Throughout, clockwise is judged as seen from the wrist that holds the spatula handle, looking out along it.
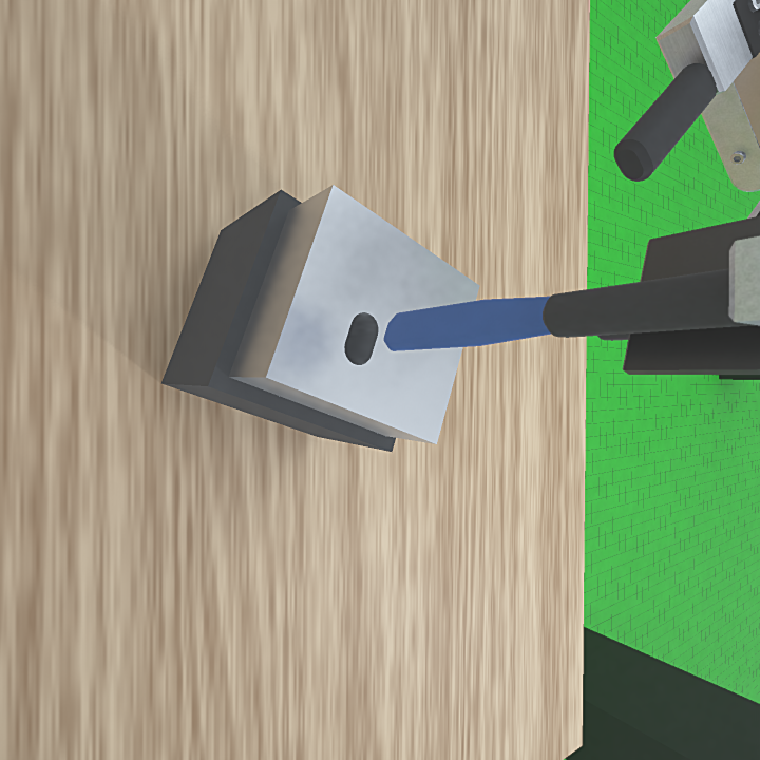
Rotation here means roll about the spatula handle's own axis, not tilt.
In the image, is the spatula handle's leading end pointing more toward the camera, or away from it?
away
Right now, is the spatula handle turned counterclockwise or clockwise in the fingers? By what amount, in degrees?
clockwise, 21°
